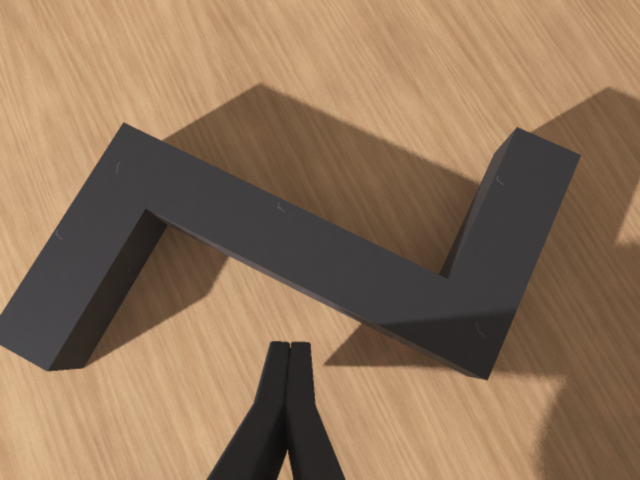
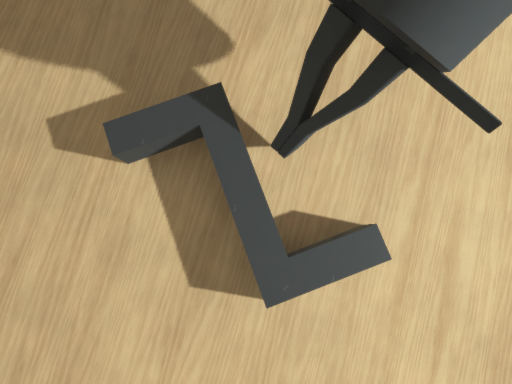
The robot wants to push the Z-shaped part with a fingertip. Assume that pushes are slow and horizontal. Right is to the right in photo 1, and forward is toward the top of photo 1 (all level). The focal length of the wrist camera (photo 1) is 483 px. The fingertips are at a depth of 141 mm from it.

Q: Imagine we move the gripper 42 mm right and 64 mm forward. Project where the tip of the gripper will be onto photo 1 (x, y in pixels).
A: [424, 163]

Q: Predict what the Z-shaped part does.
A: It slides, and turns counterclockwise by about 35° (seen from above).

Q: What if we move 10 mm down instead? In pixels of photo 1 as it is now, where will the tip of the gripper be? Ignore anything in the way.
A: [293, 368]

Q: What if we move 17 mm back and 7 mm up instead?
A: [288, 435]
